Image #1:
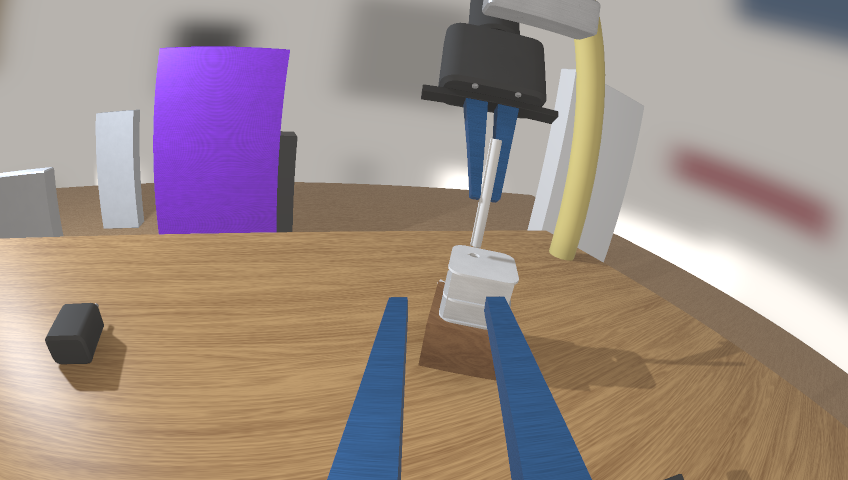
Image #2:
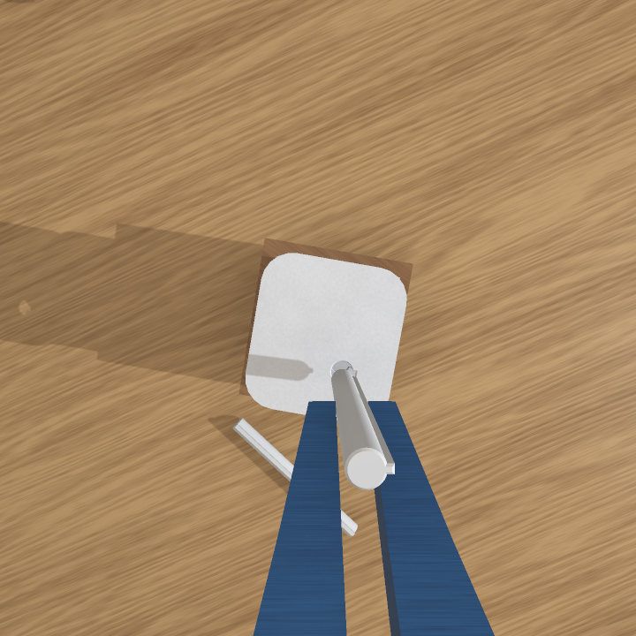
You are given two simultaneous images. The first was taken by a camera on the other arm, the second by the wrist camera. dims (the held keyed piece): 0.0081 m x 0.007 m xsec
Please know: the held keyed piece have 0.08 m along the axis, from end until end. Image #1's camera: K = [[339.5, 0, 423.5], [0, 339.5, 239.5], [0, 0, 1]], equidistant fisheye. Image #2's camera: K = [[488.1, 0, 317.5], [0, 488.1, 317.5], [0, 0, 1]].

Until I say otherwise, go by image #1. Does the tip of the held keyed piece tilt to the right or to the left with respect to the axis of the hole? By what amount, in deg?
1° right
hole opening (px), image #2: (341, 372)
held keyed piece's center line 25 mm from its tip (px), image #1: (482, 214)
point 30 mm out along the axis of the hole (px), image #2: (345, 390)
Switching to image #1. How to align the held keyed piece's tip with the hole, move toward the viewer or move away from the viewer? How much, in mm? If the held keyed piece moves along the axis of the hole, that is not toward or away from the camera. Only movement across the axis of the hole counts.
1.3 mm toward
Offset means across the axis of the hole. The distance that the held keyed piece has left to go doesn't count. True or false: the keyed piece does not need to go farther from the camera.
True
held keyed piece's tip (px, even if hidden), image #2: (342, 379)
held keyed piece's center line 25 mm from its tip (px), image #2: (346, 396)
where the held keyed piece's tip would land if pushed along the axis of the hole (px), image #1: (474, 254)
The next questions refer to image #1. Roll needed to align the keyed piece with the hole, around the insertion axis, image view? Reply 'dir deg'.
cw 10
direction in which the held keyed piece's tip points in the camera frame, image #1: [-0.14, 0.92, 0.35]
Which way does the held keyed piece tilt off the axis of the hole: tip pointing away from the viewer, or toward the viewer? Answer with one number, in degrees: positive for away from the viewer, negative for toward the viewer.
0
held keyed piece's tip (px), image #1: (476, 246)
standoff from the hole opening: 6.9 mm
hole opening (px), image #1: (474, 255)
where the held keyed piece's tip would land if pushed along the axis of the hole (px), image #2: (341, 375)
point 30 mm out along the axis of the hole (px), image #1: (482, 217)
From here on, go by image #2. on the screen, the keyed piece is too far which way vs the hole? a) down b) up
a
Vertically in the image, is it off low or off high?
Low
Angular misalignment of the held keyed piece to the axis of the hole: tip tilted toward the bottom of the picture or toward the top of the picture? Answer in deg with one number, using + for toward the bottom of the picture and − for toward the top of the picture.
0
